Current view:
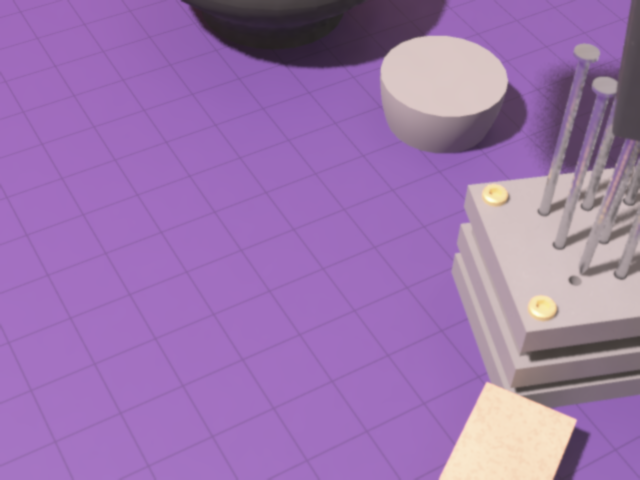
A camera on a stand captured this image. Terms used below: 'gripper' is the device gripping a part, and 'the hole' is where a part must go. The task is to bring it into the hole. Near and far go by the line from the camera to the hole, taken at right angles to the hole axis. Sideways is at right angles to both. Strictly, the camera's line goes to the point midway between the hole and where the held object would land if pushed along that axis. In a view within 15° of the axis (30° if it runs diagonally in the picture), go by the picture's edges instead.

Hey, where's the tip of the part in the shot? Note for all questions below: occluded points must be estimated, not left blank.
[580, 274]
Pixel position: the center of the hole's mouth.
[575, 280]
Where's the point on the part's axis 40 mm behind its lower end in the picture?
[622, 166]
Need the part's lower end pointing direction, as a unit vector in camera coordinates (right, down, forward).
[-0.03, 0.60, 0.80]
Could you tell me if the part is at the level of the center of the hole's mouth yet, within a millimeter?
Yes
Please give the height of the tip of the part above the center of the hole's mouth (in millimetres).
0.2 mm
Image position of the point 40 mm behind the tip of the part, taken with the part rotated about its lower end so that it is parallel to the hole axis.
[619, 153]
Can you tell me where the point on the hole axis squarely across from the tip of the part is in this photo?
[575, 280]
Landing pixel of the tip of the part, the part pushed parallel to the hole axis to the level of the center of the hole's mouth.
[579, 275]
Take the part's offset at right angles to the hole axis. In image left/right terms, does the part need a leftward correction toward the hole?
Yes
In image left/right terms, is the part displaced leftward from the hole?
No
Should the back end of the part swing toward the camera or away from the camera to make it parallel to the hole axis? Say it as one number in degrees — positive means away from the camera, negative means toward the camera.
5
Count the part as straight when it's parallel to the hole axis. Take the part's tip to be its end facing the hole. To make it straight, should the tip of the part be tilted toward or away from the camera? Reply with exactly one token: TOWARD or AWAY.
TOWARD
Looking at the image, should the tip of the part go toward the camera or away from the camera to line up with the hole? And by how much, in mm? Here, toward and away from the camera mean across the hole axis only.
Toward, 2.3 mm
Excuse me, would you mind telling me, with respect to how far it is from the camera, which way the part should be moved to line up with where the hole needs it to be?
Nearer the camera
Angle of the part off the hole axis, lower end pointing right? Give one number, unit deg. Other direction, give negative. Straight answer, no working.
-2
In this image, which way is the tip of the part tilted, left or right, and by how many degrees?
Left, 2 degrees
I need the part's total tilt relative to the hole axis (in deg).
5°
